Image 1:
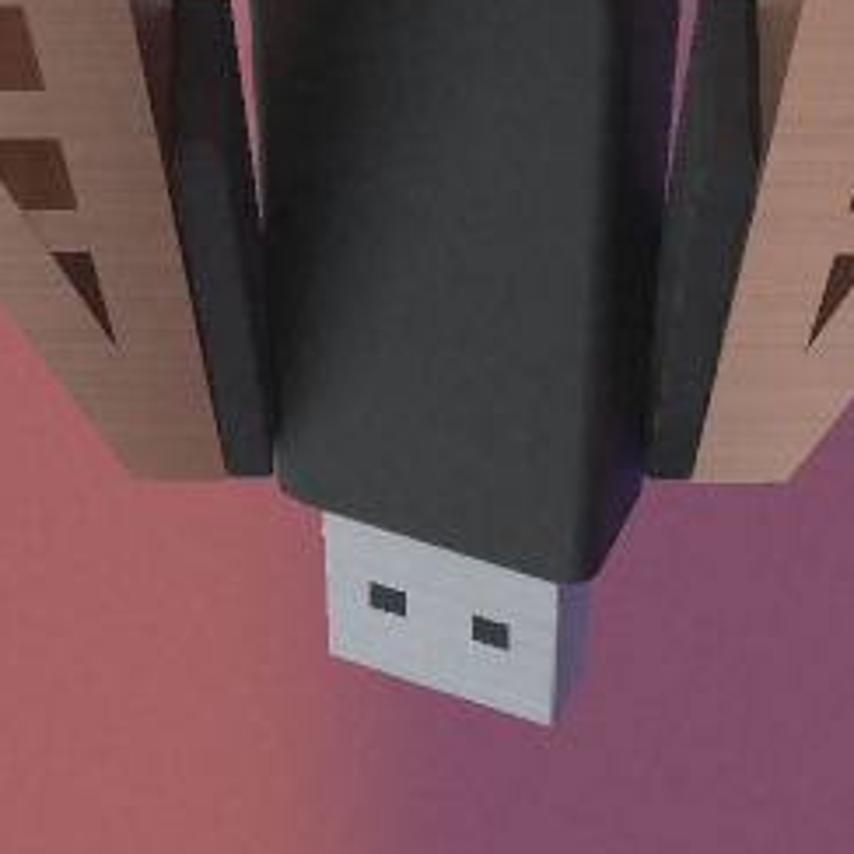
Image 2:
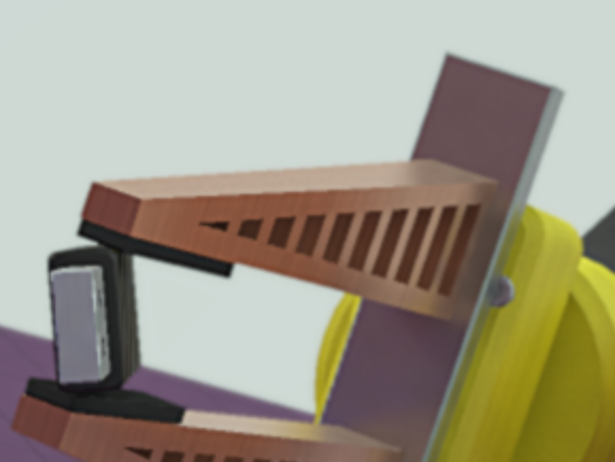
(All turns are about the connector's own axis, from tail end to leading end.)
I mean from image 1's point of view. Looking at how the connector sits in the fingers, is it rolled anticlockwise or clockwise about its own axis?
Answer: Clockwise
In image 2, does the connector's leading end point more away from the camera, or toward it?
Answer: Toward
